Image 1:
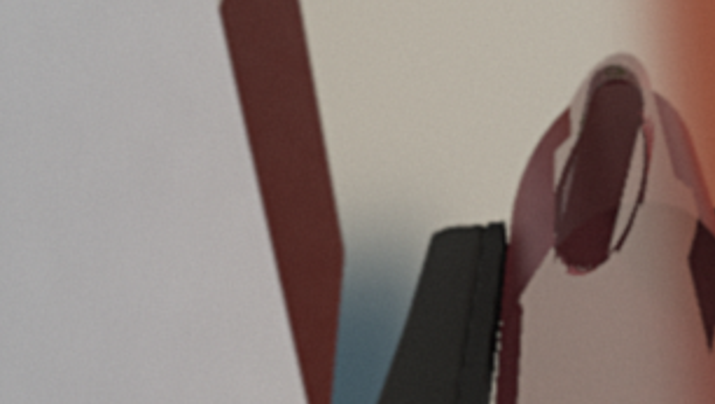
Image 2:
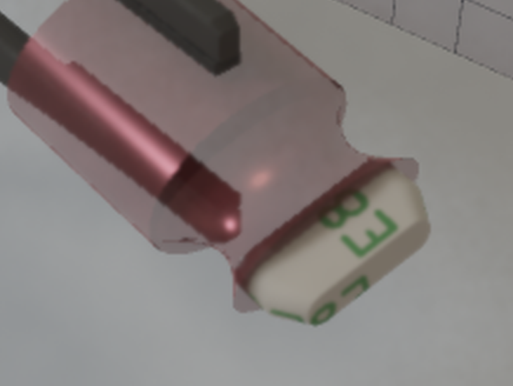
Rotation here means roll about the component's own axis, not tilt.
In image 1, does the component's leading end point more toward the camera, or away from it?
Away
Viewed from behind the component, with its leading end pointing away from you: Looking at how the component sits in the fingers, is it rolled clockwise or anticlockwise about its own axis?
Clockwise
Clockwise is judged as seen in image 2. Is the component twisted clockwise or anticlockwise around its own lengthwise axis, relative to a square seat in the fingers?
Anticlockwise
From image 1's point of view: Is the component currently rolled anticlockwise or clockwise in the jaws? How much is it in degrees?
Clockwise, 16 degrees
